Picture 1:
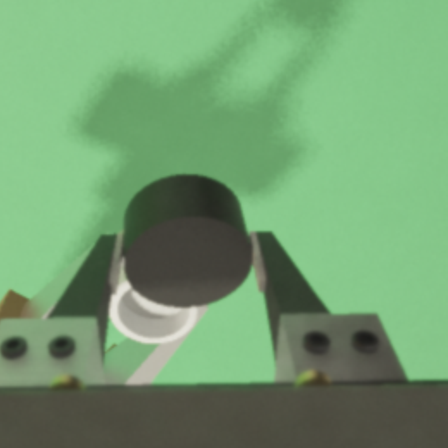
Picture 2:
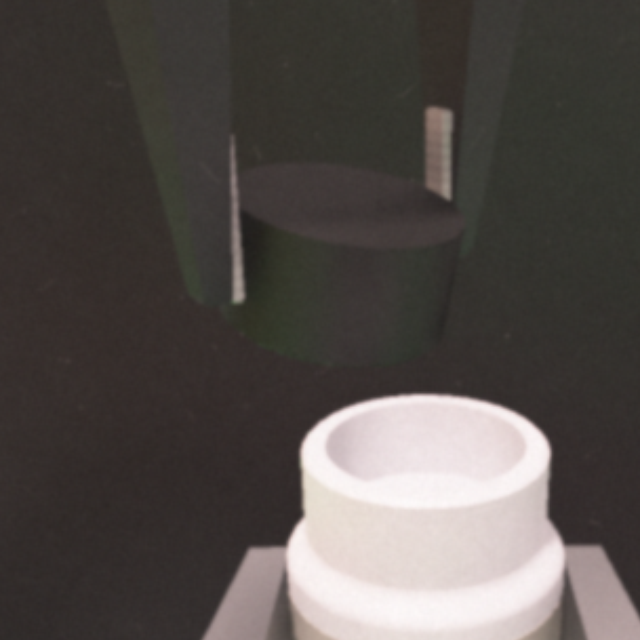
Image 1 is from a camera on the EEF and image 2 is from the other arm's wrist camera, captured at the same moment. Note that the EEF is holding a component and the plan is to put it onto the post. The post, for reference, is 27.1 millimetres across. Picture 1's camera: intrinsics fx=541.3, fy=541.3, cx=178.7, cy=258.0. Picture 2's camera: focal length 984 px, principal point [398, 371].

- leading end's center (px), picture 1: [183, 221]
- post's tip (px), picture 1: [153, 311]
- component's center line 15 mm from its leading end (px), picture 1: [188, 262]
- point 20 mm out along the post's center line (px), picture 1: [150, 358]
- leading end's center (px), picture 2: [332, 312]
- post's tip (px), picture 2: [425, 442]
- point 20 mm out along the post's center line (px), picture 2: [425, 266]
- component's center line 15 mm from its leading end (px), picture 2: [347, 211]
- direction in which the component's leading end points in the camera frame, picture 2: [-0.16, 0.87, 0.47]
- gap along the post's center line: 0.0043 m
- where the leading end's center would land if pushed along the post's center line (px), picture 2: [333, 341]
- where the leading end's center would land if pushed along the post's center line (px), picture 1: [183, 213]
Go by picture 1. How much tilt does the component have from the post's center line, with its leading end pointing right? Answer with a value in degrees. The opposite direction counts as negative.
-5
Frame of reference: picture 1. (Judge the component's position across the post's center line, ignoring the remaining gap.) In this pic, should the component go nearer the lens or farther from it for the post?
Farther
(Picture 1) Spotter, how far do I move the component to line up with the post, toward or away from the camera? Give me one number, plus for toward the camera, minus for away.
-34.1 mm
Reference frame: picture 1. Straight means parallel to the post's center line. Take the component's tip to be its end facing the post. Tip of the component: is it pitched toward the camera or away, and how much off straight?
Toward, 11°
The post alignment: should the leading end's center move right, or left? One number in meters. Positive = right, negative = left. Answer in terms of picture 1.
-0.0076
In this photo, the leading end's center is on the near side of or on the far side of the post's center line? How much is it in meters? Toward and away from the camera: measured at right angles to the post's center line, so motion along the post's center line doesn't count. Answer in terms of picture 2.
far side, 0.0331 m
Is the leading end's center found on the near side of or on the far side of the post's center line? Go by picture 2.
far side
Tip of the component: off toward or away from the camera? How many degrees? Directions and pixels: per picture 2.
Away, 7°
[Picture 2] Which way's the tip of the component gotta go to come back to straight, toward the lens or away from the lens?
Toward
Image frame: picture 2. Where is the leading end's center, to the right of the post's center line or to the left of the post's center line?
left
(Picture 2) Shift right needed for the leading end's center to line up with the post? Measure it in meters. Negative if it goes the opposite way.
0.0110
